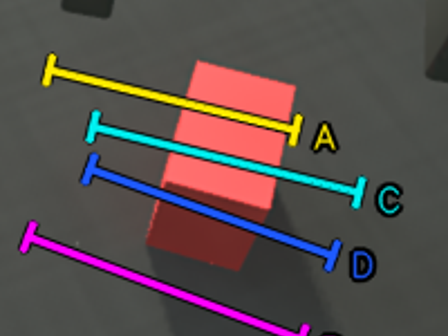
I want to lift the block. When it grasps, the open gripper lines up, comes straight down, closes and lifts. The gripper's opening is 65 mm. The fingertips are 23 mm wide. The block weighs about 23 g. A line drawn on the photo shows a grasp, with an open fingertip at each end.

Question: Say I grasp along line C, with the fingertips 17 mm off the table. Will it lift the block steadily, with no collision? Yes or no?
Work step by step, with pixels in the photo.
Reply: Open fingertips: [93, 126] and [358, 192]
Way in: clear.
The fingers overlap it by 15 mm from their tips.
Width at the pads: 23 mm
Once gripped, the pads press on it head-on.
Weight: about 23 g
Center of mass: [218, 167], 2 mm horizontally from the middle of where it's gripped
The pads can hold that.
Answer: Yes
